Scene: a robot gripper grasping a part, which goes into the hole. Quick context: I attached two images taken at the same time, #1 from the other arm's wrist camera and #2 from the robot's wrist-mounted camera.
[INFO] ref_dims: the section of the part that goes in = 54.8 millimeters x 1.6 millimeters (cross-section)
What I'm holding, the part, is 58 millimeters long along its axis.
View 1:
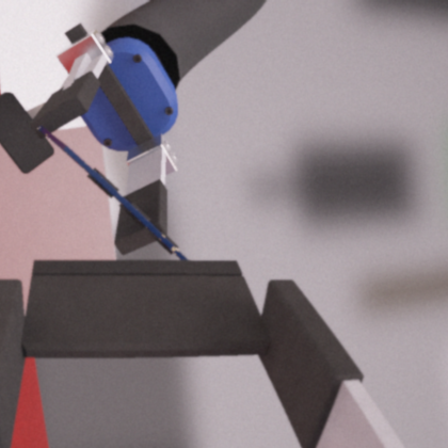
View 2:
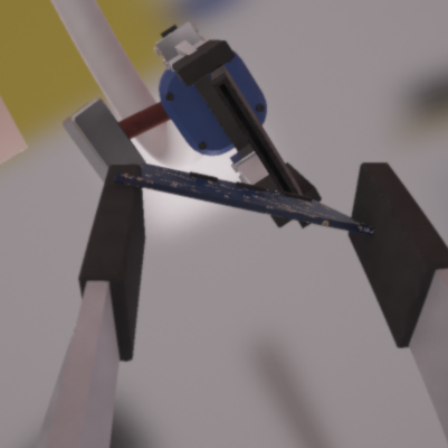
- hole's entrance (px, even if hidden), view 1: [137, 266]
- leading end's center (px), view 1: [137, 214]
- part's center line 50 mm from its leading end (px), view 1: [92, 174]
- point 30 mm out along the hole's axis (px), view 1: [128, 215]
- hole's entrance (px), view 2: [267, 157]
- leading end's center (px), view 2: [228, 183]
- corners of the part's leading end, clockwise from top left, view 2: [146, 163], [309, 198], [308, 203], [145, 168]
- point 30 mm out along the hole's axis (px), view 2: [279, 193]
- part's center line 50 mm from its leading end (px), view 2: [244, 201]
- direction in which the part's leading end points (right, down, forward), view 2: [0.01, -0.04, 1.00]
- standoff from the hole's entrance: 4.1 mm
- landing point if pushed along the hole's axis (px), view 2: [227, 178]
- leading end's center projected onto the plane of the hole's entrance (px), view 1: [138, 221]
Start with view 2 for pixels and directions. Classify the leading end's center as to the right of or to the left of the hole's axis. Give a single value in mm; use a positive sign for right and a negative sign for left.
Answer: -13.8
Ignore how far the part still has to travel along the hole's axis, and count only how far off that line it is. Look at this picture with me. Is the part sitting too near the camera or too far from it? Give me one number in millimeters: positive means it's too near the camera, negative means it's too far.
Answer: -4.2 mm
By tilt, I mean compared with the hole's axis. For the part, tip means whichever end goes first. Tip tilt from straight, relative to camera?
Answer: 16° away from the camera.
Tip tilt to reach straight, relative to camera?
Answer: 16° toward the camera.
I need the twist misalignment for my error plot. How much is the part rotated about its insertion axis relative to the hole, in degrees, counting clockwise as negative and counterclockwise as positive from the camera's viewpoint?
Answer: 45°
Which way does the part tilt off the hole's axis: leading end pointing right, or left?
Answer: left
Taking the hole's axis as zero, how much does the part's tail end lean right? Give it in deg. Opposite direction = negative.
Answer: 5
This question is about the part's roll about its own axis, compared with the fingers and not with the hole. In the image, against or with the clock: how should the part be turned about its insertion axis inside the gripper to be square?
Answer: against the clock
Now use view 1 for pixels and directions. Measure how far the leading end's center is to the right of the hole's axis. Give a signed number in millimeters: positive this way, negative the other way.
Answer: 2.5
